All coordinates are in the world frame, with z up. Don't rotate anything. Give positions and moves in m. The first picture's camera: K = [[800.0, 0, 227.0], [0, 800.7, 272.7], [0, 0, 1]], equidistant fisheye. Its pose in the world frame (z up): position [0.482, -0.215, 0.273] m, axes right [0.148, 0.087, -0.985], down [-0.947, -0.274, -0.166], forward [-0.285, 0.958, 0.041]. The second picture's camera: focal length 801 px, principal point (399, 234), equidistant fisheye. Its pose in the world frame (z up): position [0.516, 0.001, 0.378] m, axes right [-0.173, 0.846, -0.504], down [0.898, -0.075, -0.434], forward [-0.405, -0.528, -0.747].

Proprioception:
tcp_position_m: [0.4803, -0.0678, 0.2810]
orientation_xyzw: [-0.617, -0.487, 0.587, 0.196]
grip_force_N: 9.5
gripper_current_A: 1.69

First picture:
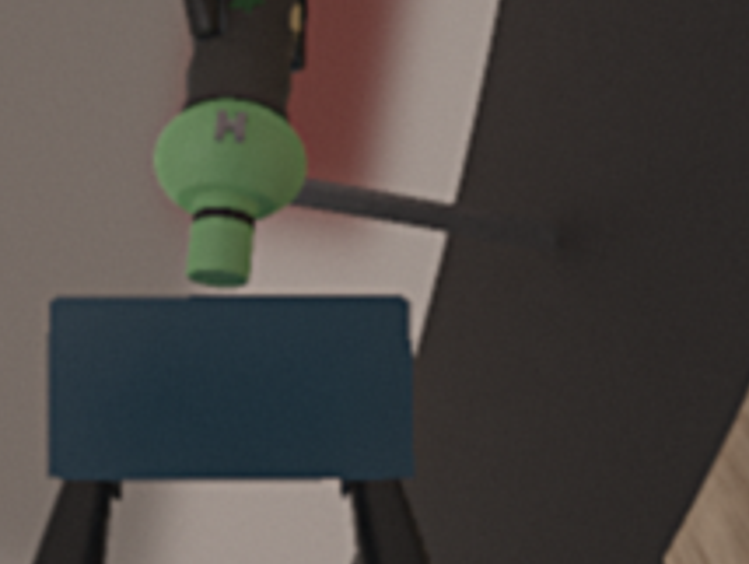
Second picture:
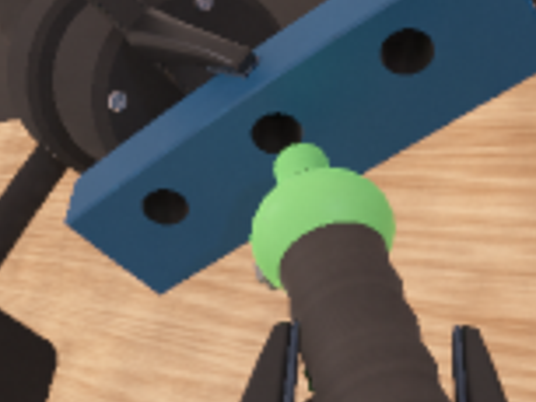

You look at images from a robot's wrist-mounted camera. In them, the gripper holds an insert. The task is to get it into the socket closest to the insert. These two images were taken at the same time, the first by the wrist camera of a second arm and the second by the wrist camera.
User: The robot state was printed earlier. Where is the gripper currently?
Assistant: [0.4803, -0.0678, 0.2810]
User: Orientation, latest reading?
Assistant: [-0.617, -0.487, 0.587, 0.196]
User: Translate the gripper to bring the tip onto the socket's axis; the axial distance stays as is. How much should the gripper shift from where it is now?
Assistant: [0.0012, -0.0034, 0.0025]
